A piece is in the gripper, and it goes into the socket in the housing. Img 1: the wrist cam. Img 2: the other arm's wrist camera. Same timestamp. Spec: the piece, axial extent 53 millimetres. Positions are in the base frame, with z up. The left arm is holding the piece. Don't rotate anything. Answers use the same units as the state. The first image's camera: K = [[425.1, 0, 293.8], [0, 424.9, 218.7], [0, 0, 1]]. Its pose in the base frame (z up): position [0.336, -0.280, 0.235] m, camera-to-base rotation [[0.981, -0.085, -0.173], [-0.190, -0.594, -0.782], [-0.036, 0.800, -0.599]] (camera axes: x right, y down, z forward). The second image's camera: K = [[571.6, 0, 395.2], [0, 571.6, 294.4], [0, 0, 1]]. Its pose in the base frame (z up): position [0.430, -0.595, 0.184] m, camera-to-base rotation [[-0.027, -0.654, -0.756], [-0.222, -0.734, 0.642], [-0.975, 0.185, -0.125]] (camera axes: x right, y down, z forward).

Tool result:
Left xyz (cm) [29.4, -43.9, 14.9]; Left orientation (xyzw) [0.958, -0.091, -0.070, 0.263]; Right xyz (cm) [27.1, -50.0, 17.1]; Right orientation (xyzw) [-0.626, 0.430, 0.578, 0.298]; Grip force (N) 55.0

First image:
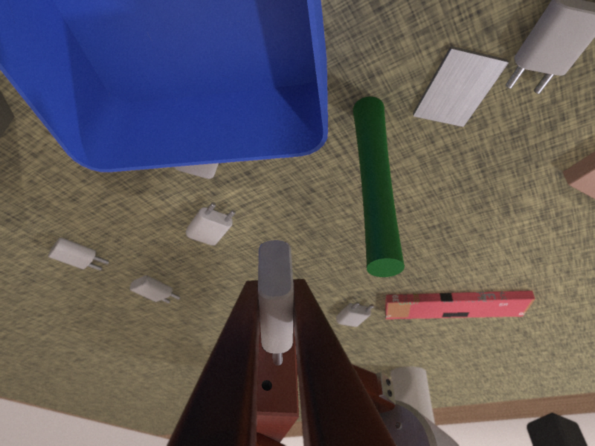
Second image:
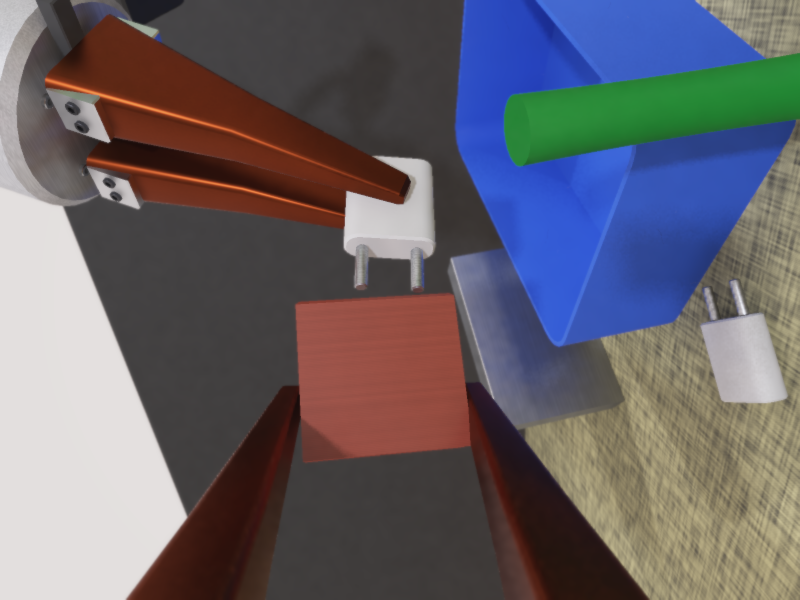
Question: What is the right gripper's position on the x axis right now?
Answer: 27.1

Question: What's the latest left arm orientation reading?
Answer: [0.958, -0.091, -0.070, 0.263]

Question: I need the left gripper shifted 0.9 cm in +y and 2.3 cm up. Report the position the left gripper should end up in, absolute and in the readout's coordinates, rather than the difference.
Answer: [29.4, -43.0, 17.2]
